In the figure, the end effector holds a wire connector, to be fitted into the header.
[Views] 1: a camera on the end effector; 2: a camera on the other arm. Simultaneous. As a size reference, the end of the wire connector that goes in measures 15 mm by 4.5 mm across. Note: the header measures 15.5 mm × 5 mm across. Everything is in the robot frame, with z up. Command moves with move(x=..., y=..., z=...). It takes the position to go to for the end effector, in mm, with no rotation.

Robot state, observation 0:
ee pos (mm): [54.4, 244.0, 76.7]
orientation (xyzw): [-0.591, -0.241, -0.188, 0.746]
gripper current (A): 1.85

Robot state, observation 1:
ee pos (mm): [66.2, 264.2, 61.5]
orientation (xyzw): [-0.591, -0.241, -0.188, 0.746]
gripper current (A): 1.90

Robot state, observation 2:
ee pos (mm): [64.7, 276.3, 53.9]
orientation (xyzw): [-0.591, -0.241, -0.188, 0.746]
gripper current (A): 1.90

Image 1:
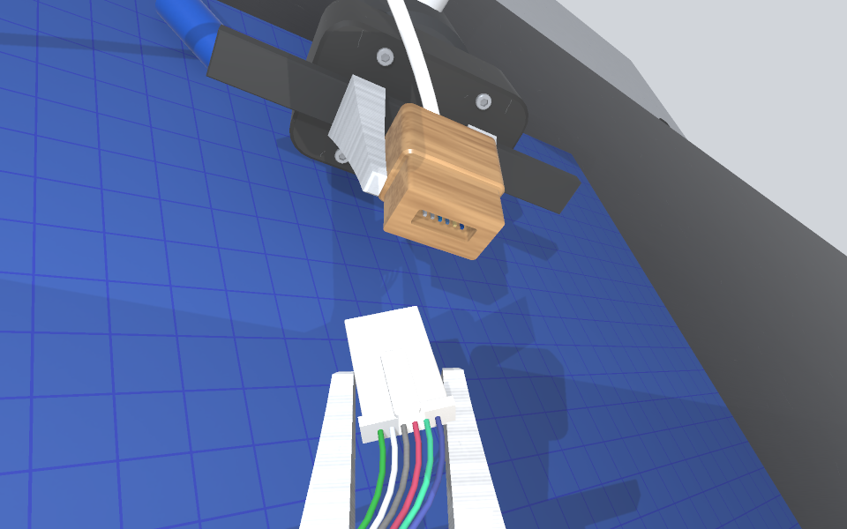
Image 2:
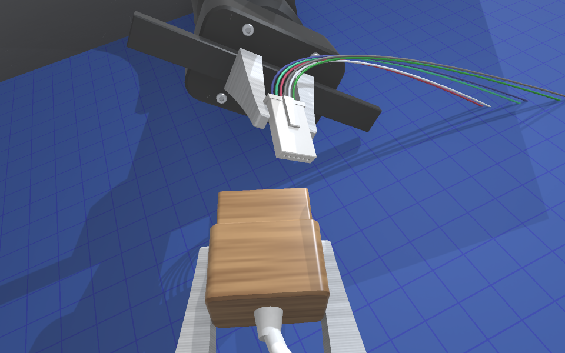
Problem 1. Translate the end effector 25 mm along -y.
move(x=64.7, y=251.3, z=53.9)
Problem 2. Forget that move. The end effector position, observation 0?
[54.4, 244.0, 76.7]
